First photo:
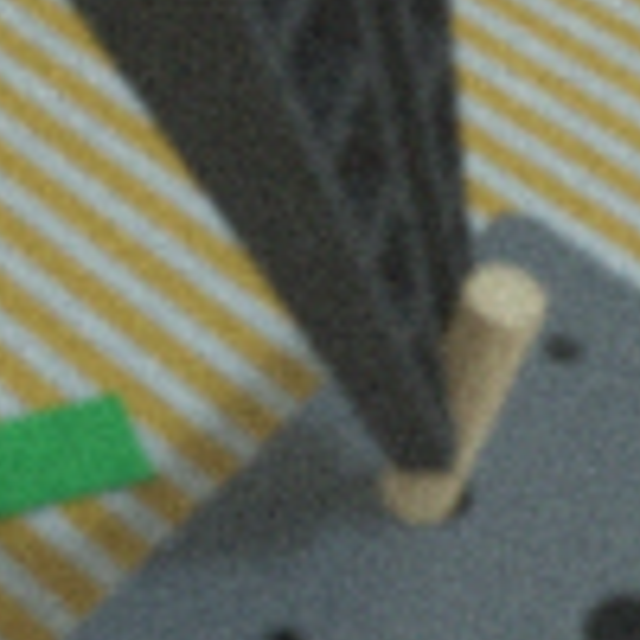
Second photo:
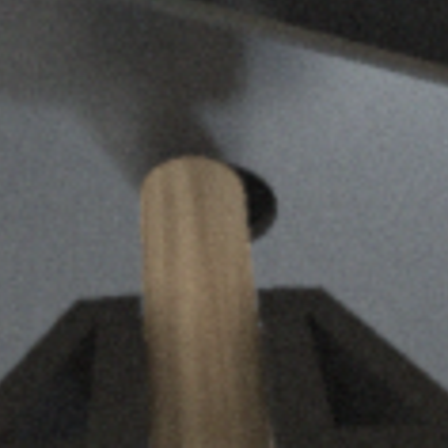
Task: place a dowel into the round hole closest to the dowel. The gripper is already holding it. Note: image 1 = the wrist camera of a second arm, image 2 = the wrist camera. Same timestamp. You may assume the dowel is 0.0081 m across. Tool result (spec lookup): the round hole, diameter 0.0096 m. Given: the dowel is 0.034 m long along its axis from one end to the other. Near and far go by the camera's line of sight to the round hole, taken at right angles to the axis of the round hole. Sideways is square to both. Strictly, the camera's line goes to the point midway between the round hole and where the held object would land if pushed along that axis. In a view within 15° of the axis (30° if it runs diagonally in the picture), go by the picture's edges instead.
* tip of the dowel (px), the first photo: (416, 493)
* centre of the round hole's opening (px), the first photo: (432, 488)
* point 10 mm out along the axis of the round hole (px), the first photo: (458, 438)
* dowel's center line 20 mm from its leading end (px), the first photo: (468, 381)
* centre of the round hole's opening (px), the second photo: (216, 206)
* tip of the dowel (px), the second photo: (191, 196)
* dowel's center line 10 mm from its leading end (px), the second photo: (200, 307)
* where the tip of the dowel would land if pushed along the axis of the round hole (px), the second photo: (191, 191)
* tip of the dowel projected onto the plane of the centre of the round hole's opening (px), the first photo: (415, 495)
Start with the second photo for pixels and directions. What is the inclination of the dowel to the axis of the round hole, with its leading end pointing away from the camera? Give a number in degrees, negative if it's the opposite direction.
+1
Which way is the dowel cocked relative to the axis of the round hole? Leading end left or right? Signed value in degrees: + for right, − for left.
-3
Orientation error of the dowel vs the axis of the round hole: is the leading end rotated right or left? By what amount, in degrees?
3° left
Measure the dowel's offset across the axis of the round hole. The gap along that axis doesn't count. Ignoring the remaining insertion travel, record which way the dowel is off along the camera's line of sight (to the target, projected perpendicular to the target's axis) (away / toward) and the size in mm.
Toward, 1.5 mm
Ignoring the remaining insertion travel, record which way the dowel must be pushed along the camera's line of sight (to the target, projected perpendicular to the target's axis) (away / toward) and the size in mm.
Away, 1.5 mm
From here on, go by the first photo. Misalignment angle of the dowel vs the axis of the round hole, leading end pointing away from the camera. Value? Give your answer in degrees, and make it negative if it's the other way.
-3
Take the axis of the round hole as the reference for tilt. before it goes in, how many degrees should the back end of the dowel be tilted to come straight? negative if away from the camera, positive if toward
+3°
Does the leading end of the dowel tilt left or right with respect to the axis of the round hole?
right
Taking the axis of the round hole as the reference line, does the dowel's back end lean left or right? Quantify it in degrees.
2° left
